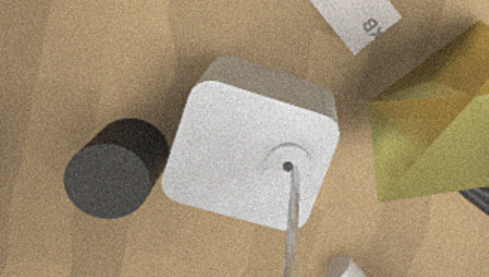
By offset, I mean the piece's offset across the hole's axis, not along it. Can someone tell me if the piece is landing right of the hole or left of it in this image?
It's landing right of it.
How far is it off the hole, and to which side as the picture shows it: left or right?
2.7 mm to the right
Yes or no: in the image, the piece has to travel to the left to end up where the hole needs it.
Yes
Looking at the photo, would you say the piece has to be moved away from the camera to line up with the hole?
Yes
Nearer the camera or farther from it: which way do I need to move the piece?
Farther from it.
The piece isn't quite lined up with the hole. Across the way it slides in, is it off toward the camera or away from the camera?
toward
